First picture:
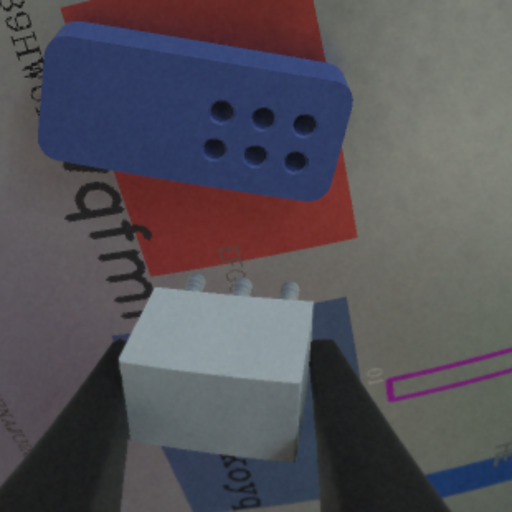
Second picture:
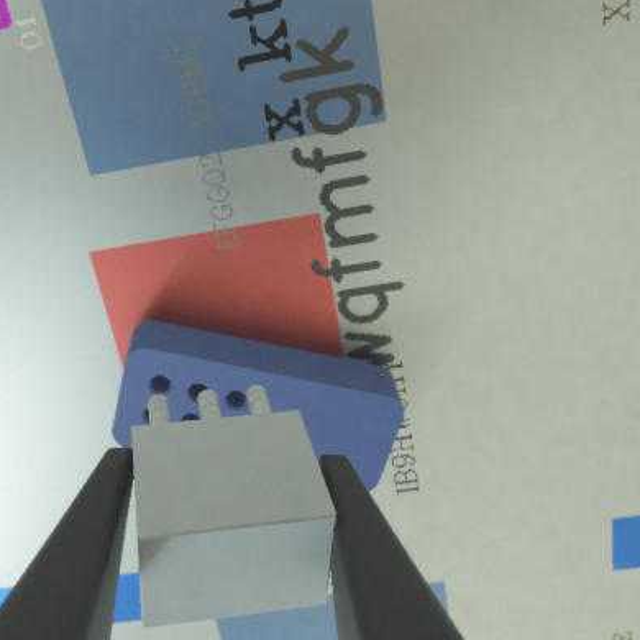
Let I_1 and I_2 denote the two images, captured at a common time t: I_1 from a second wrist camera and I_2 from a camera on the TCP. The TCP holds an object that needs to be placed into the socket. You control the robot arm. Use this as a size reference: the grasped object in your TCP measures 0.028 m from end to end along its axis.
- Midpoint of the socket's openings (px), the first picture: [259, 138]
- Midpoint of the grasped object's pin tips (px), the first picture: [243, 304]
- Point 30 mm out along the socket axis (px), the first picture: [265, 224]
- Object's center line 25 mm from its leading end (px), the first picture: [213, 403]
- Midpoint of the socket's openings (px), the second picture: [194, 408]
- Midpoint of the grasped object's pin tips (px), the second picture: [207, 416]
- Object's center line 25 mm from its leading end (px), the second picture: [233, 555]
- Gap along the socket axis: 25 mm
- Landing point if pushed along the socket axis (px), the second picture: [211, 328]
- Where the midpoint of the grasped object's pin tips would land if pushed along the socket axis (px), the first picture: [241, 224]

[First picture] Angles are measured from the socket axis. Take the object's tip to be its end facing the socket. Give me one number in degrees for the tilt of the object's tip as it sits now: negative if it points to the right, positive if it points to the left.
-10°

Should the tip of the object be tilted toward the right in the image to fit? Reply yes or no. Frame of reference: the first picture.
no

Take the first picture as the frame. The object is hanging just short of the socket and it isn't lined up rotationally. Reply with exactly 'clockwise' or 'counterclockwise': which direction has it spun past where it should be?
counterclockwise

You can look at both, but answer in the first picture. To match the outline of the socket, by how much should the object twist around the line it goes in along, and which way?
Clockwise, 12°.

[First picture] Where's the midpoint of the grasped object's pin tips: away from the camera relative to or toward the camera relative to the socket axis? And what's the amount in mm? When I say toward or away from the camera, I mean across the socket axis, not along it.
Away, 19 mm

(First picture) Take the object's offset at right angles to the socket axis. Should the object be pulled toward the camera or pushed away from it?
pulled

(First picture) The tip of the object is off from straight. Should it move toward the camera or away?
toward
